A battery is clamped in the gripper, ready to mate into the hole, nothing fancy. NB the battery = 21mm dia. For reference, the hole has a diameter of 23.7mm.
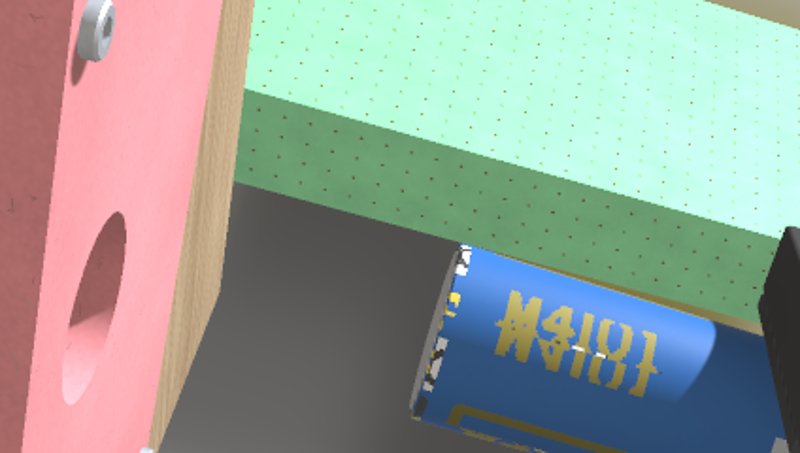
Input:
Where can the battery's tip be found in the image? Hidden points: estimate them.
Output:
(432, 329)

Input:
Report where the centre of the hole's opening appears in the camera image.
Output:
(95, 308)

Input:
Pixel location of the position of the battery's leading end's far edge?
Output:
(428, 330)

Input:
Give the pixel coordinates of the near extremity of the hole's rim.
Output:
(73, 305)

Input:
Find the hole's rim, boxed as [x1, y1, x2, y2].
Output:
[62, 211, 126, 404]

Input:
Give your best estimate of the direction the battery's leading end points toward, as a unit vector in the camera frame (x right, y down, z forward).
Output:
[-0.95, -0.28, -0.17]

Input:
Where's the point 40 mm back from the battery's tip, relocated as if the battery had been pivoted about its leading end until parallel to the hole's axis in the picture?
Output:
(760, 415)

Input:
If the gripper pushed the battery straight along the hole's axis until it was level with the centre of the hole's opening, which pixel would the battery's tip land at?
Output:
(90, 240)

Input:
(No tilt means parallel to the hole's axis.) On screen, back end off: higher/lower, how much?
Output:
Lower, 1.9°

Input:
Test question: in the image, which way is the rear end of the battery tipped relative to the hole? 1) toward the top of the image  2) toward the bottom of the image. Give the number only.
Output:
2

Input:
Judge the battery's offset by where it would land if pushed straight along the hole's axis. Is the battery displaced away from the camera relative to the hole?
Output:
No

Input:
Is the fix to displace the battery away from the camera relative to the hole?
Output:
Yes

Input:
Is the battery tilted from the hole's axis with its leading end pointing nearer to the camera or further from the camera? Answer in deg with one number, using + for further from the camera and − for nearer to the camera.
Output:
-1.1

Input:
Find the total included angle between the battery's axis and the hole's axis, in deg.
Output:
2.2°
